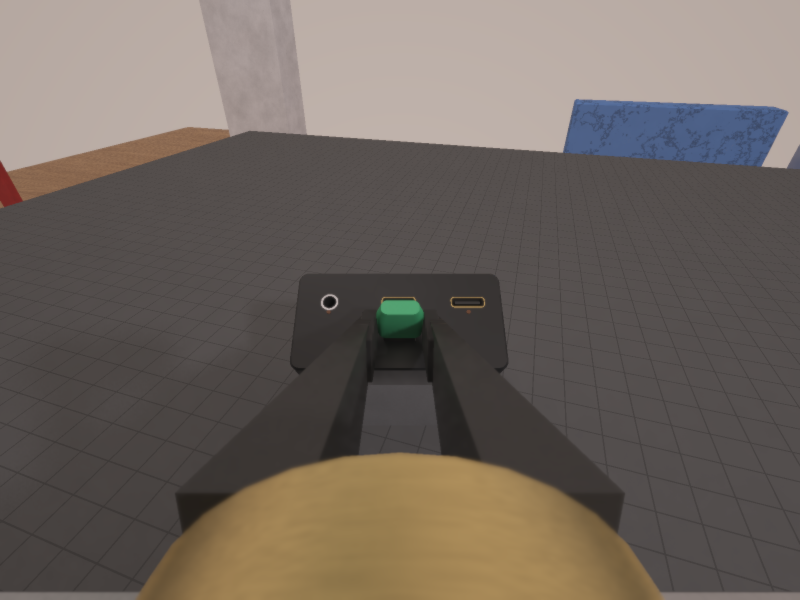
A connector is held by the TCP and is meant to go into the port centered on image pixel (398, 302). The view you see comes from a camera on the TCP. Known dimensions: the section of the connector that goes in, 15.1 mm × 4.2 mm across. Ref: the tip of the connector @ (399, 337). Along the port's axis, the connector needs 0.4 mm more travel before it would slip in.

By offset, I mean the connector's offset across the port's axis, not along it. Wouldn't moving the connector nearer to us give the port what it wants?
No
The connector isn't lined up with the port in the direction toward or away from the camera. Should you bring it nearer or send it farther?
Farther
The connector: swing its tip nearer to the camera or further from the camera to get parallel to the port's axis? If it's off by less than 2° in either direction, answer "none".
further
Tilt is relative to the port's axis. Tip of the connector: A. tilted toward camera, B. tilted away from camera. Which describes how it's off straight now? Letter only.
A
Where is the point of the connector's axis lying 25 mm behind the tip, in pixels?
(400, 310)
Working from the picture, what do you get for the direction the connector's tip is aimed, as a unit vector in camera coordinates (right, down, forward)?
[-0.01, 0.53, 0.85]
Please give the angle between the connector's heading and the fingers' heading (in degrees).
47.7°
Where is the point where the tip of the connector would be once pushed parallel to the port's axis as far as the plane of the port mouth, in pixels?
(399, 338)
